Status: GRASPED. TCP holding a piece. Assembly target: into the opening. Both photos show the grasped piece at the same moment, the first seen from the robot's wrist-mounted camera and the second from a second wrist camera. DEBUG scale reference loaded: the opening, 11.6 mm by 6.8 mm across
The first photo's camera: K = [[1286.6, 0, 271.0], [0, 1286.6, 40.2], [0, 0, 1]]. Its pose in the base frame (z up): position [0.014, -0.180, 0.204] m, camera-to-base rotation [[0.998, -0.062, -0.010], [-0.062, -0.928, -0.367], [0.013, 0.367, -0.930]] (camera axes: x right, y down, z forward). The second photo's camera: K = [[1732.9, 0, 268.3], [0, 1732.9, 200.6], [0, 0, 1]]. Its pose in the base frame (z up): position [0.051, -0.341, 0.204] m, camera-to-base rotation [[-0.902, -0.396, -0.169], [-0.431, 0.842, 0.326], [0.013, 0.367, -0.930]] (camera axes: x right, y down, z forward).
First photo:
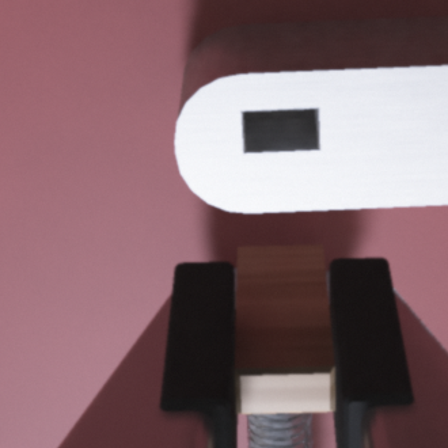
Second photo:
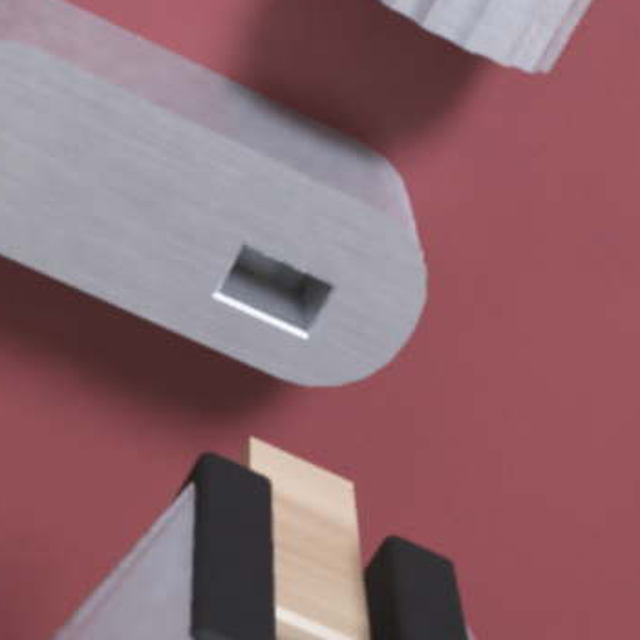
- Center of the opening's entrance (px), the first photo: (280, 130)
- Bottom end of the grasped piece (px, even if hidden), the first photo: (280, 263)
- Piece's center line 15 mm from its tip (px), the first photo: (283, 331)
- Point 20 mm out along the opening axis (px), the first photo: (283, 191)
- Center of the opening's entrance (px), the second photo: (275, 291)
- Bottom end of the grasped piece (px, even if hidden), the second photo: (286, 481)
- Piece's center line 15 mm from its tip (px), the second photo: (290, 571)
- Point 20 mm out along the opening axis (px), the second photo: (278, 370)
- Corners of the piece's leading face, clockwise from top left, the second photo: (253, 440), (343, 482), (319, 521), (229, 480)
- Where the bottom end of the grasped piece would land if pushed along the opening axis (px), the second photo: (278, 299)
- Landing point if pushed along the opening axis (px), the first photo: (275, 126)
